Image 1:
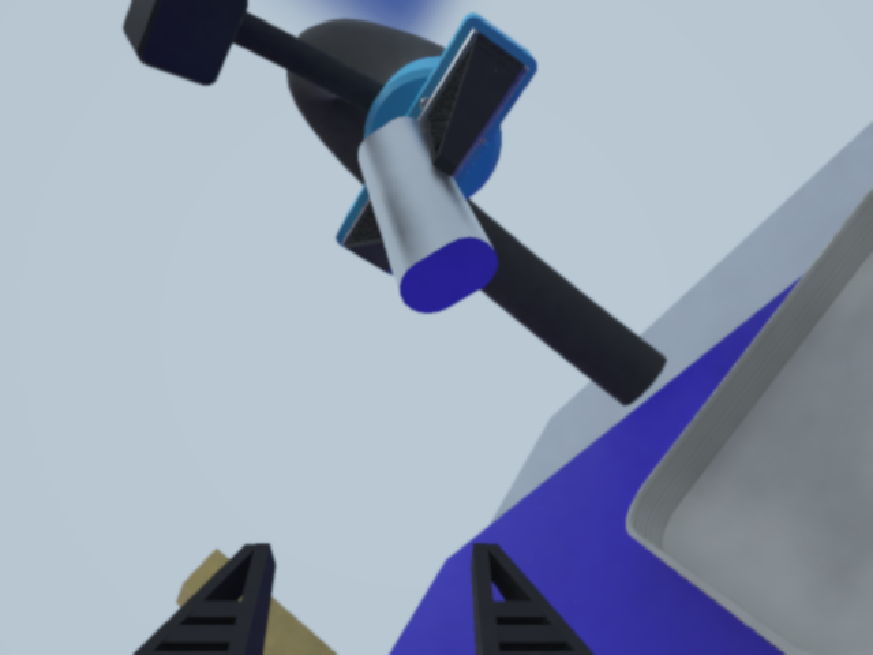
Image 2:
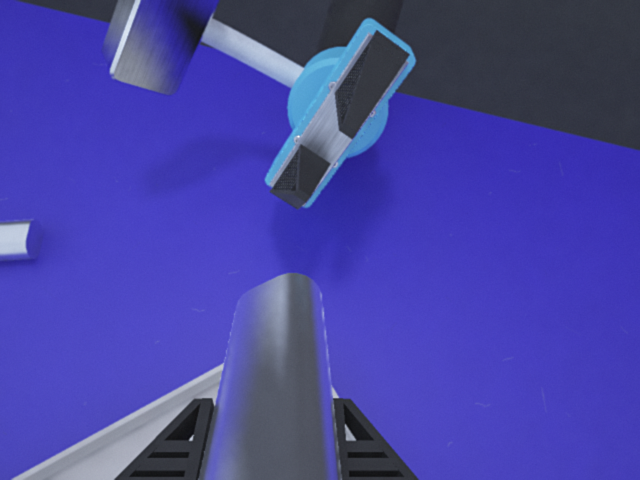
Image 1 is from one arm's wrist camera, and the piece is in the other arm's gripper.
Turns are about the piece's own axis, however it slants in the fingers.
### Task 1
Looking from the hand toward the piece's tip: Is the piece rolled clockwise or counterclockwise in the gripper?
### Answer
Counterclockwise
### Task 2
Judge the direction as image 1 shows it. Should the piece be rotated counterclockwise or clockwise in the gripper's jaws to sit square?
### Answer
Counterclockwise
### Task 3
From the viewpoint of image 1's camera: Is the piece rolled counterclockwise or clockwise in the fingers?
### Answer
Clockwise
